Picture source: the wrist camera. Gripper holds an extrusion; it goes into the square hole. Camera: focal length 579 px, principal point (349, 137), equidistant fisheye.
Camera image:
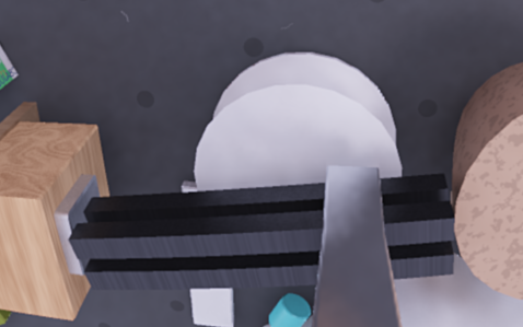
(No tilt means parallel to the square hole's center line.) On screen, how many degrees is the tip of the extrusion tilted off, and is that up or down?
5.9°, down
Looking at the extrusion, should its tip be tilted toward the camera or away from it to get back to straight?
toward
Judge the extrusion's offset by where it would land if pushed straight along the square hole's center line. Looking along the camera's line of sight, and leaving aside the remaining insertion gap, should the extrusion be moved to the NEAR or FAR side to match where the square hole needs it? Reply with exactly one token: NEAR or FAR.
FAR
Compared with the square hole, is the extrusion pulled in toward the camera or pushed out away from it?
Pulled in
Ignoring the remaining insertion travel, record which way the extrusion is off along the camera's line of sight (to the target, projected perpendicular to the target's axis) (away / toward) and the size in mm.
Toward, 3 mm
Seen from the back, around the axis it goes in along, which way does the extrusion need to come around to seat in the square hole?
Clockwise
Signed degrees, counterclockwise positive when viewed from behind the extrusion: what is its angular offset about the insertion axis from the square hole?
+3.8
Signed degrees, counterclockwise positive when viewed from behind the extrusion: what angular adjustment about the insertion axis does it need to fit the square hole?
-3.8
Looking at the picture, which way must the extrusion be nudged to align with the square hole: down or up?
Up
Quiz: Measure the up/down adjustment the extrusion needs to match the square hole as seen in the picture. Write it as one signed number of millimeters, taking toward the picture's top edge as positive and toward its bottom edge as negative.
+6 mm
